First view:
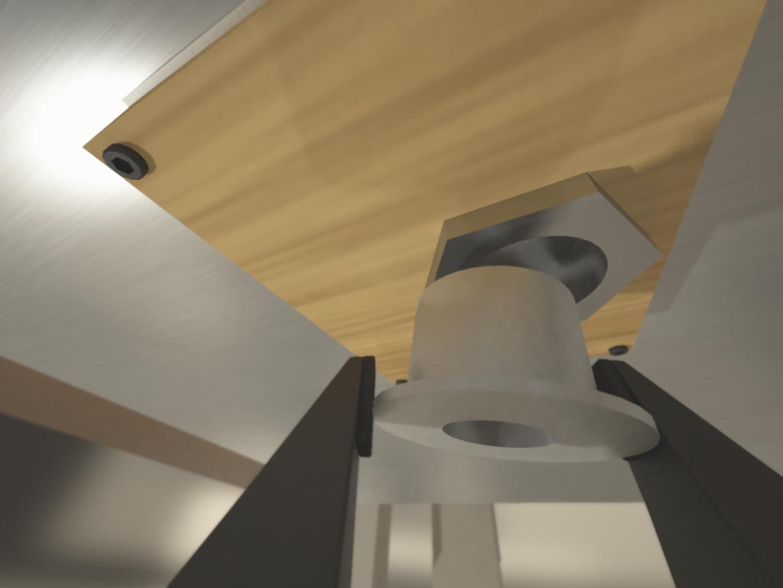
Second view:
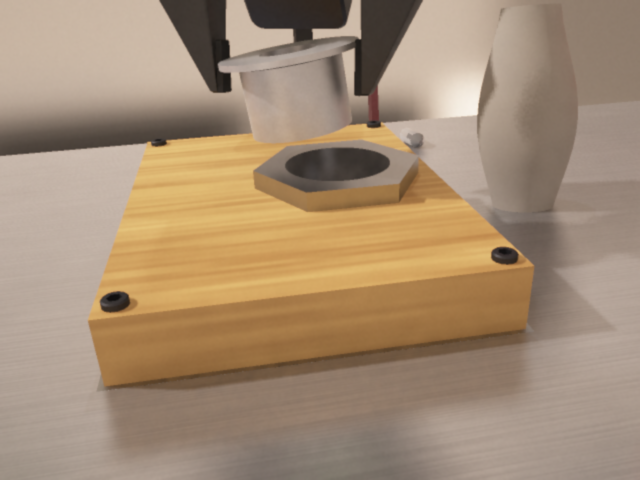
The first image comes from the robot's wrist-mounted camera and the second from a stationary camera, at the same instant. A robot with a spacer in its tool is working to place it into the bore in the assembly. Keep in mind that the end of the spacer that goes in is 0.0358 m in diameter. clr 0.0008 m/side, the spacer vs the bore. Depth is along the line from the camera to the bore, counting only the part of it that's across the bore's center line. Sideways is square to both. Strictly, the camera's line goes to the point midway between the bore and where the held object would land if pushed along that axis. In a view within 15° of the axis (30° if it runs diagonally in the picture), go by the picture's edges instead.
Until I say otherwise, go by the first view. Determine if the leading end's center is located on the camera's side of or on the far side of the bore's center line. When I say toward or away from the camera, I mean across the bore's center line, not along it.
camera's side

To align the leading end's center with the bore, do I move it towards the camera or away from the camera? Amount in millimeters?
away, 8.7 mm

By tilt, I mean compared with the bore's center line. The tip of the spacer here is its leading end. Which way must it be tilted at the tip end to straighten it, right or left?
left

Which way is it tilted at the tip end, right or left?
right

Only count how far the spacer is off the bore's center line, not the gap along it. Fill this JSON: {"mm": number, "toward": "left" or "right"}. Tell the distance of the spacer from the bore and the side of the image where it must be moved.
{"mm": 10.6, "toward": "right"}

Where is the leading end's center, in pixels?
[489, 315]

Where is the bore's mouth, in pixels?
[528, 286]

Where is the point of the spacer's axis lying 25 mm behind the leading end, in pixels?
[495, 424]

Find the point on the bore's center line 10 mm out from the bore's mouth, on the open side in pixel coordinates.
[538, 318]

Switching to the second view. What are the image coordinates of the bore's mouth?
[337, 162]

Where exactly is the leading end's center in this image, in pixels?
[302, 127]

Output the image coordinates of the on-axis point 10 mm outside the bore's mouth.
[336, 135]

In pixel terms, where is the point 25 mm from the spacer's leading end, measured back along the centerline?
[289, 56]

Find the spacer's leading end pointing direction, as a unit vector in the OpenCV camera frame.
[0.17, 0.90, 0.40]

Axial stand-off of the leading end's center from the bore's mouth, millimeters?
11.3 mm

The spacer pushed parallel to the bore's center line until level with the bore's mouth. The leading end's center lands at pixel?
[304, 158]

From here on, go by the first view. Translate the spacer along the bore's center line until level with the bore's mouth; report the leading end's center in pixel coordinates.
[482, 278]

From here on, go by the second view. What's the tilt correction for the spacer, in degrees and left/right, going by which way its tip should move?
8° left
